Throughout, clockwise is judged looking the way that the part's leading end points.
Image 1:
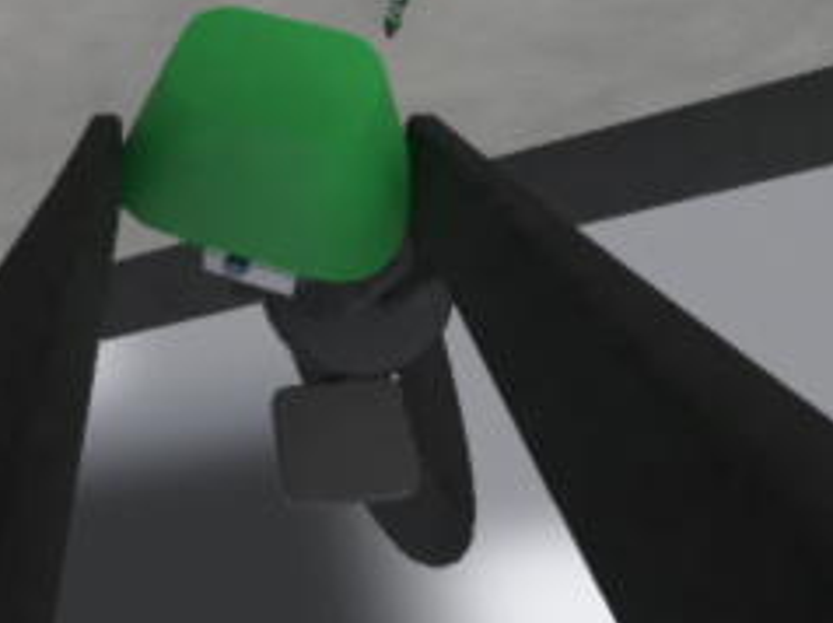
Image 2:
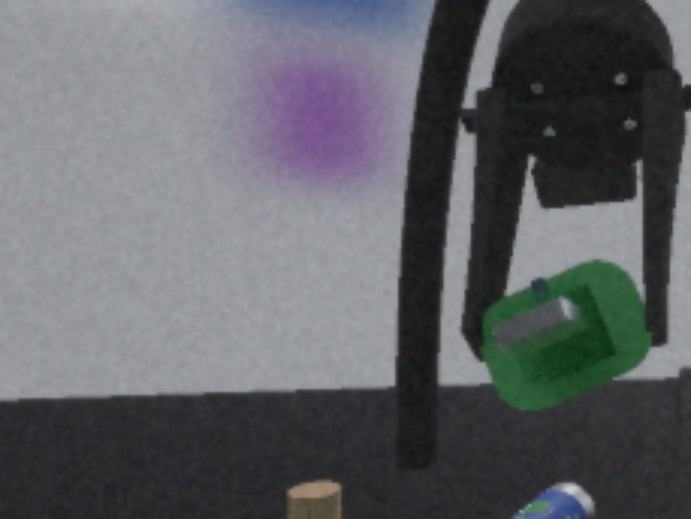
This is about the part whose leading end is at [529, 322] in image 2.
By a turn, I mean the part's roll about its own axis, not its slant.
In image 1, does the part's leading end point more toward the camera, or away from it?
away
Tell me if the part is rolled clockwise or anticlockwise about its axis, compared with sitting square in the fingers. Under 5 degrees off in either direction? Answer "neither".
clockwise
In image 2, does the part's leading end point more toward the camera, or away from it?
toward
